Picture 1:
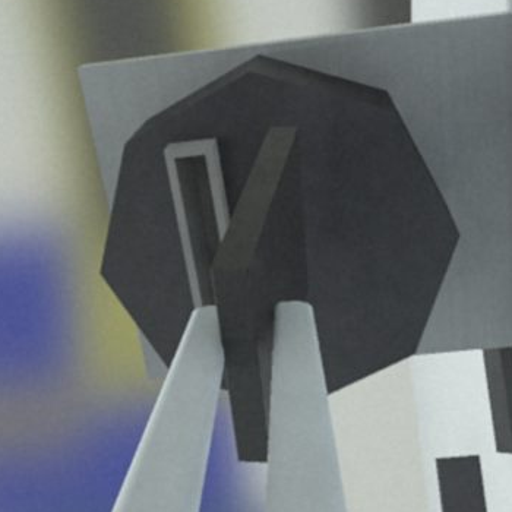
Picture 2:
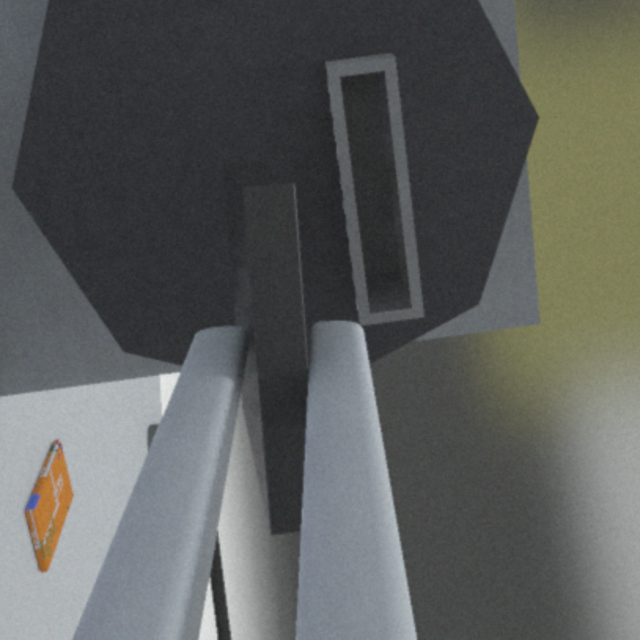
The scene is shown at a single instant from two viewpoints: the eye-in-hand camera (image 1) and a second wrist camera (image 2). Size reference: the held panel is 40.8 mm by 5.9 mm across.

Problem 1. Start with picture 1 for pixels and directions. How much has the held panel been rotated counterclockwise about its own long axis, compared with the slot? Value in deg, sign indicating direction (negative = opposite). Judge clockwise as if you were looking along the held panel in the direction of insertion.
-4

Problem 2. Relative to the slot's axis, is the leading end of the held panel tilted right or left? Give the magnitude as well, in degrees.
3° right

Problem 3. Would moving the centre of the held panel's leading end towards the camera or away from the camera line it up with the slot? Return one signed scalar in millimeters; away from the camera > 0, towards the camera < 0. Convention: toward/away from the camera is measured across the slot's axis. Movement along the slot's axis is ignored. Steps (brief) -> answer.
Picture 1: leading end at (290, 211), slot at (204, 239)
Picture 2: leading end at (250, 286), slot at (377, 196)
Let g be the gap along the axis, d the offset away from picture 1's camera, and s the offset to the right in picture 1
s ≈ 18.0 mm
In picture 1 it looks -12.6 mm out along the axis: 0.39 g + 0.92 d - 0.11 s = -12.6
In picture 2 it looks 7.6 mm out along the axis: 0.24 g - 0.81 d - 0.53 s = 7.6
Solving: g = 13.4 mm, d = -17.2 mm
So: 17.2

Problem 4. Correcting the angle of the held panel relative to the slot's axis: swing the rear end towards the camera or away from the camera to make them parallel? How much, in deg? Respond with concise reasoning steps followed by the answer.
If it were straight, the held panel would be seen about 19° from end-on
It's seen about 29° from end-on
Its rear end leans 29 - 19 = 10° away from the camera, so its leading end points towards the camera
So: 10° towards

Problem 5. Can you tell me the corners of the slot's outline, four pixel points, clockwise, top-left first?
(173, 157), (205, 154), (233, 314), (204, 316)

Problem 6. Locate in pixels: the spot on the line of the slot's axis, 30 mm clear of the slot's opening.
(185, 290)

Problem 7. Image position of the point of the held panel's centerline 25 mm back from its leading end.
(273, 270)

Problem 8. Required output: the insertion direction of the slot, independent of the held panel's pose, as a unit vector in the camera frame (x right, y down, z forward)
[0.03, -0.39, 0.92]

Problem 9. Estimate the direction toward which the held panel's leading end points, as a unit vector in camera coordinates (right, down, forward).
[0.13, -0.52, 0.84]

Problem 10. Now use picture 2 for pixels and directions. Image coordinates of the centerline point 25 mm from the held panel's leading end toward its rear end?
(261, 313)

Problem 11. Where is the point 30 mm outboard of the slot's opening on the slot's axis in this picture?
(392, 242)

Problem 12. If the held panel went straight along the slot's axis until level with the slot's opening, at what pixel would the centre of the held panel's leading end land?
(252, 263)

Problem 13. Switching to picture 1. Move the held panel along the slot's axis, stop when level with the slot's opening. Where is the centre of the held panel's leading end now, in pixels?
(292, 193)
